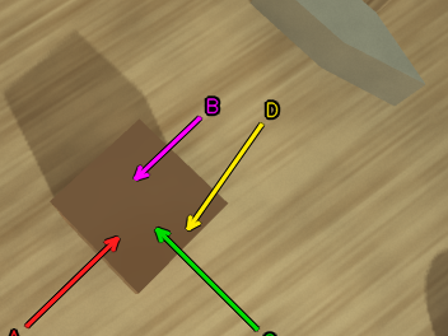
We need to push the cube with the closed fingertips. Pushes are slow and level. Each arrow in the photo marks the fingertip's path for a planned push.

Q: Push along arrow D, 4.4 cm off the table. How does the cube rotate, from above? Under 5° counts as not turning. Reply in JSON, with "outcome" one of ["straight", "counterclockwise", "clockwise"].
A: {"outcome": "clockwise"}

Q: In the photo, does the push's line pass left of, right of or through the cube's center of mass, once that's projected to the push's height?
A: Right of it

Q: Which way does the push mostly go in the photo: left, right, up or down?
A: down

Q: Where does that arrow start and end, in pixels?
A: From (261, 124) to (188, 228)
